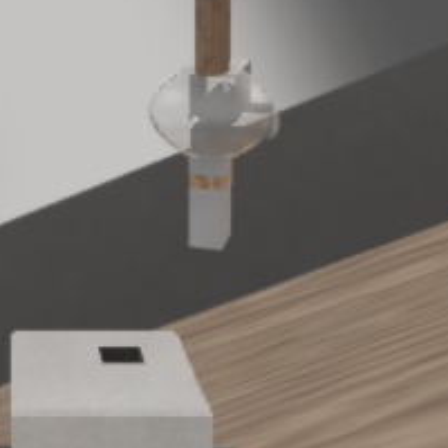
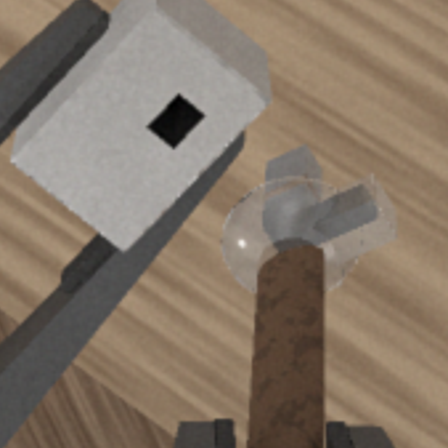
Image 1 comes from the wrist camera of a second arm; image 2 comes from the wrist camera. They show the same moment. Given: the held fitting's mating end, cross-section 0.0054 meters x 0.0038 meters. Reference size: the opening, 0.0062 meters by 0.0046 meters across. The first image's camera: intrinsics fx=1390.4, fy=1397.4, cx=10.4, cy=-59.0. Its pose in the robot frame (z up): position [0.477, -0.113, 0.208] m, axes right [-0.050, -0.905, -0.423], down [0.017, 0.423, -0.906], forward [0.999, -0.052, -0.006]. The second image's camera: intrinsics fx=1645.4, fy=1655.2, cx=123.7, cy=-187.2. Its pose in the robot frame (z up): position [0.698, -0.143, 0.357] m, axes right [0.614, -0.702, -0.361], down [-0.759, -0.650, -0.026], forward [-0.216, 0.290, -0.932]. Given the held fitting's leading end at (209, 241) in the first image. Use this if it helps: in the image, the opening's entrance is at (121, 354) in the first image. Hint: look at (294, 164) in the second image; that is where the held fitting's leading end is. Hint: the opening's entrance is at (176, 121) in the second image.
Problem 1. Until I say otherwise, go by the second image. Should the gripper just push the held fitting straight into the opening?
Not yet. Tilt the held fitting's tail end 5 deg to the right and 5 deg nearer to the camera, pivoting on its leading end. Roll it 18 deg anticlockwise, as seen from its tail end. Move the held fitting 14.0 mm to the left and 1.4 mm nearer to the camera. Then guide it straight in.

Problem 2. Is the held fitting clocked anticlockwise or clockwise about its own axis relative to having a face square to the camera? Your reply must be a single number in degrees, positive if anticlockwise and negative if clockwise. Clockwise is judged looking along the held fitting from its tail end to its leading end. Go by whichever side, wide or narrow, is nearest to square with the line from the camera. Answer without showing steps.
31
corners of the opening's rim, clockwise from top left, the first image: (98, 346), (139, 346), (145, 363), (101, 363)
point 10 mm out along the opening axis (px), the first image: (121, 261)
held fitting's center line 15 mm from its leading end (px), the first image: (211, 112)
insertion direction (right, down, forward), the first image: [0.00, 1.00, -0.01]
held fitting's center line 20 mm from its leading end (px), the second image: (291, 265)
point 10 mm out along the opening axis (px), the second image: (175, 158)
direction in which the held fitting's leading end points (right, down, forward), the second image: [0.11, -0.34, 0.93]
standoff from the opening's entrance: 10.4 mm
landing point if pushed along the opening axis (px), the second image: (288, 125)
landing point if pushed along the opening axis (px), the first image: (209, 332)
